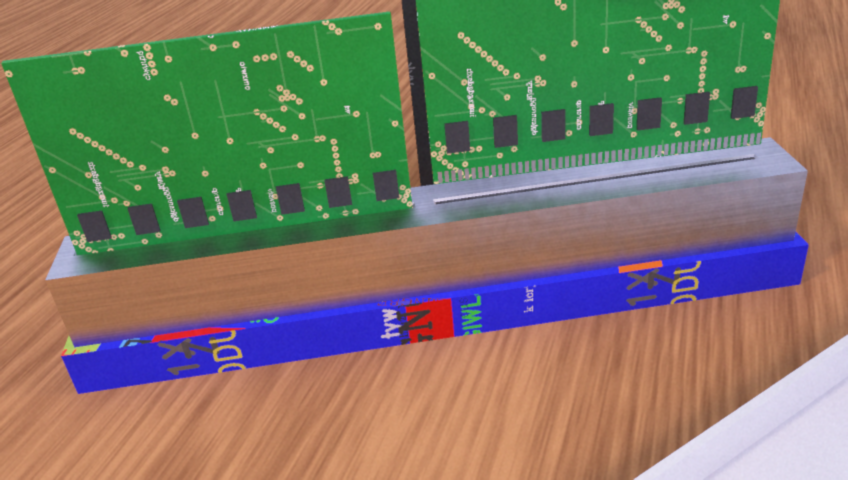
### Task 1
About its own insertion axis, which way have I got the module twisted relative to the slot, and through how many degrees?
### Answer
Clockwise, through 2 degrees.

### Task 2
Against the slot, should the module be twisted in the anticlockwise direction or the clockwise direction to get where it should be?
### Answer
anticlockwise

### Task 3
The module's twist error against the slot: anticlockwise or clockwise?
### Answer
The twist error is clockwise.

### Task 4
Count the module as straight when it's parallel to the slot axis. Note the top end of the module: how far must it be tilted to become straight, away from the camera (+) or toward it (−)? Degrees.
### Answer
-2°

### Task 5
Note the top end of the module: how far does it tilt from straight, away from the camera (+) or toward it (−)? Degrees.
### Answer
2°

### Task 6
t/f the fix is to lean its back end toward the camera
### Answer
true
